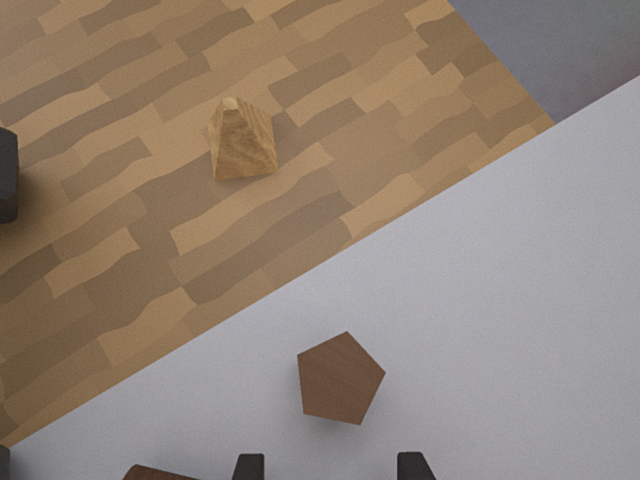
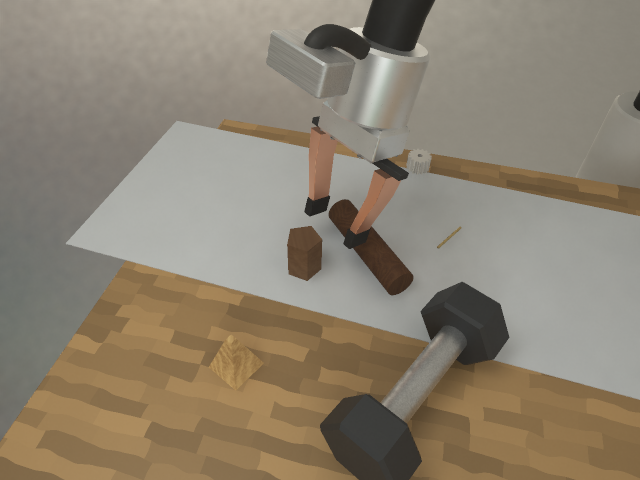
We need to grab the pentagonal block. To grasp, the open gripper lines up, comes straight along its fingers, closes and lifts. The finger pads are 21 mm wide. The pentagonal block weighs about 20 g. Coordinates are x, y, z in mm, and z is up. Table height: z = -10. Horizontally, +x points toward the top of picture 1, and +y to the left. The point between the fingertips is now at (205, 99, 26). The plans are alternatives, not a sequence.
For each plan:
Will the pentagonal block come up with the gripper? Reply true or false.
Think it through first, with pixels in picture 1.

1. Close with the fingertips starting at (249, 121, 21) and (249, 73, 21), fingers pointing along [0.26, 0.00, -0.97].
Open fingertips: (274, 359) and (394, 358)
Their height above the table: 31 mm
Way in: clear.
The fingers overlap it by 16 mm from their tips.
Width at the pads: 32 mm
Once gripped, the pads press on it head-on.
Weight: about 20 g
Center of mass: (334, 376)
The pads can hold that.
Answer: true

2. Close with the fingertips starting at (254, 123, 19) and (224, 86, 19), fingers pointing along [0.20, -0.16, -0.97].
Open fingertips: (270, 345) and (365, 424)
Their height above the table: 29 mm
Way in: clear.
The fingers overlap it by 17 mm from their tips.
Width at the pads: 32 mm
Once gripped, the pads press on it head-on.
Weight: about 20 g
Center of mass: (334, 376)
The pads can hold that.
Answer: true
